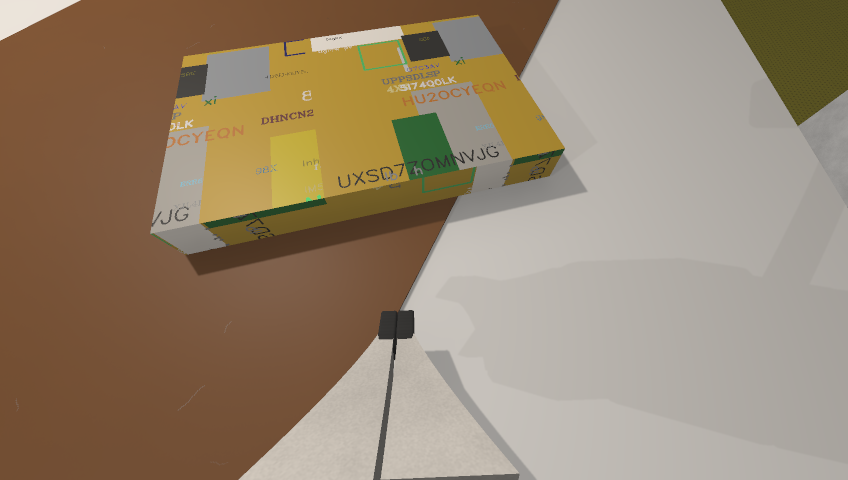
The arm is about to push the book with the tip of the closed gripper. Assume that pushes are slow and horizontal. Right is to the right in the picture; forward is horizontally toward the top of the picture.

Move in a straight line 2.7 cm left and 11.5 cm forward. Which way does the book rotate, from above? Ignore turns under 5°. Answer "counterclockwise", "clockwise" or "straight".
straight

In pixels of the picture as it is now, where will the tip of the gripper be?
(361, 129)

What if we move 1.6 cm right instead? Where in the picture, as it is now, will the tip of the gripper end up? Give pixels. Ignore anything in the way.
(435, 317)

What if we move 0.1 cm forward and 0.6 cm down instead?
(399, 317)

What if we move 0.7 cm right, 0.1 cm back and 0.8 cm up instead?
(413, 316)

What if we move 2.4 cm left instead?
(341, 317)
